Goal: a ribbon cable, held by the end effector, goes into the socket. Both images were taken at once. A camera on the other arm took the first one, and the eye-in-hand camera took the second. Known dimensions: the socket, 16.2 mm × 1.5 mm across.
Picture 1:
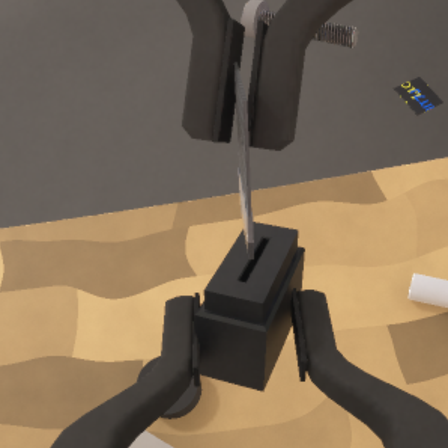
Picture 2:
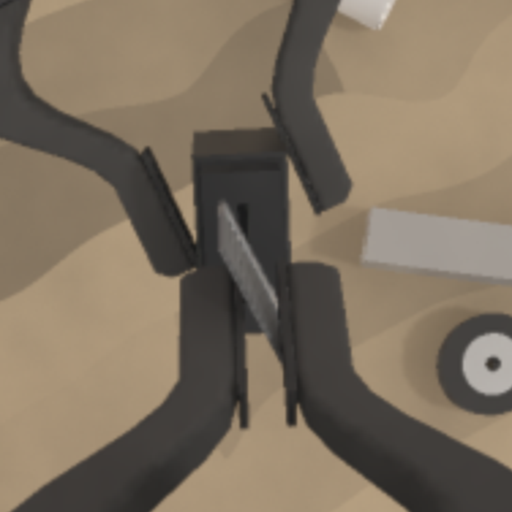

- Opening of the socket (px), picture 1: (254, 258)
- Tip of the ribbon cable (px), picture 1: (246, 232)
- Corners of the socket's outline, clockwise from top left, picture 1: (263, 236), (269, 238), (245, 281), (238, 280)
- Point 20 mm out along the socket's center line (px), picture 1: (256, 173)
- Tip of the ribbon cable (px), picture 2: (246, 247)
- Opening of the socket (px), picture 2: (244, 255)
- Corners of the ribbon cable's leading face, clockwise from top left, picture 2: (217, 201), (224, 198), (274, 292), (268, 295)
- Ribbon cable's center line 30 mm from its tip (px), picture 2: (252, 302)
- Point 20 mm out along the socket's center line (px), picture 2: (247, 304)
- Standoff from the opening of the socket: 9.2 mm
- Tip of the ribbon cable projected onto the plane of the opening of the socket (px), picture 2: (245, 227)
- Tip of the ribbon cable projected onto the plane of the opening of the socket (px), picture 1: (246, 270)

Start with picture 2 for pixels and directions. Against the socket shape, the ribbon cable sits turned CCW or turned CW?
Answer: CCW

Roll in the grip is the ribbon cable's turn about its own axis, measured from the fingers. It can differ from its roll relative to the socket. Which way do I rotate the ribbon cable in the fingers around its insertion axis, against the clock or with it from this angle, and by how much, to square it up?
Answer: With the clock, 25°

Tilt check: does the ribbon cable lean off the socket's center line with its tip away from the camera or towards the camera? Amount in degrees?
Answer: Away, 6 degrees

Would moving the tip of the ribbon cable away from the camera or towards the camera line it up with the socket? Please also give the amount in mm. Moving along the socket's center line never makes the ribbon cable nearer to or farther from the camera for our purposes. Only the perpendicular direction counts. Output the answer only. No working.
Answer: Away, 4.5 mm

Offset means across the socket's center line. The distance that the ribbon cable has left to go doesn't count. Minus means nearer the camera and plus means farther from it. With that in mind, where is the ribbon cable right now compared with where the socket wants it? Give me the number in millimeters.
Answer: -4.5 mm

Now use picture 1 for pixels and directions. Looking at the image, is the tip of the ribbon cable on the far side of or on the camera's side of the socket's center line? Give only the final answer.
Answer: Camera's side

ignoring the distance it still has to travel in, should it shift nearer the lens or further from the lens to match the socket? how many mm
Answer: further from the lens, 4.2 mm
